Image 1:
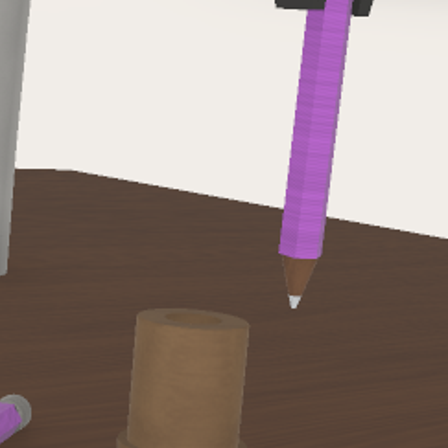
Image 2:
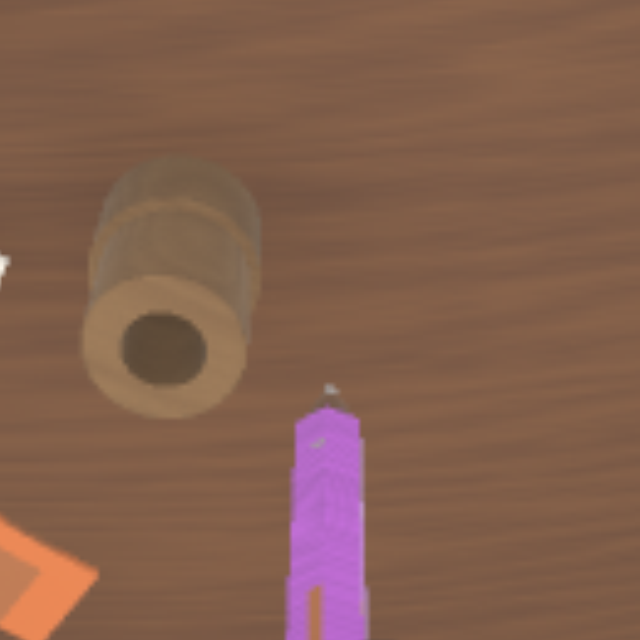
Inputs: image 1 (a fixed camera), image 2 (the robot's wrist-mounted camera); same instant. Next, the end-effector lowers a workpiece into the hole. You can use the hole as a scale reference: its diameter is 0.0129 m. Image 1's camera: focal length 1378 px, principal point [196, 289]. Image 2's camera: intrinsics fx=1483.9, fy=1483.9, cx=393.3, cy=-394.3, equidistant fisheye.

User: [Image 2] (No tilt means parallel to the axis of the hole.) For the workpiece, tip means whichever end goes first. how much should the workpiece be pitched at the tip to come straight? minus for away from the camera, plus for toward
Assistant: -5°
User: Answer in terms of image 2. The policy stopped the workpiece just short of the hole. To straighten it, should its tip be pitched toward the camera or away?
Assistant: Its tip should be pitched away from the camera.
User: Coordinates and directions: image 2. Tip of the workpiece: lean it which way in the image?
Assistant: Left
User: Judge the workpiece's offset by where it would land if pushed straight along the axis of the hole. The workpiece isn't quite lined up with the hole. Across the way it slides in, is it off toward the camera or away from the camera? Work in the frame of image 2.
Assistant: away
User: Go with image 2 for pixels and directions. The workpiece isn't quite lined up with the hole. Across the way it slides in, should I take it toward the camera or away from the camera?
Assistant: toward
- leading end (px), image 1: [293, 308]
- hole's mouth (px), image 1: [193, 318]
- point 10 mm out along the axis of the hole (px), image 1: [197, 273]
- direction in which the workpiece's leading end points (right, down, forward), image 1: [-0.10, 0.96, 0.24]
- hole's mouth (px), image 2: [163, 350]
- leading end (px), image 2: [329, 388]
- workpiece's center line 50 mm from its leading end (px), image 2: [327, 601]
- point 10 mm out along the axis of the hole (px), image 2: [158, 380]
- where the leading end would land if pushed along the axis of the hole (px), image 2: [328, 380]
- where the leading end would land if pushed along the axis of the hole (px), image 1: [292, 318]
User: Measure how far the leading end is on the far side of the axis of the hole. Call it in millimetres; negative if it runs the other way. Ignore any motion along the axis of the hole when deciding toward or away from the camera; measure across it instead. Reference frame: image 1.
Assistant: +11.9
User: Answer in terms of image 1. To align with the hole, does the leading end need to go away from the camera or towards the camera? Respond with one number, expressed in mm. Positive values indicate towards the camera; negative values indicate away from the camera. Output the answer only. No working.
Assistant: +11.9
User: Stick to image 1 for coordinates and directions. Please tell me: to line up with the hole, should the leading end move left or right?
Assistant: left
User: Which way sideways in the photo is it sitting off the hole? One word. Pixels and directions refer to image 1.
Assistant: right
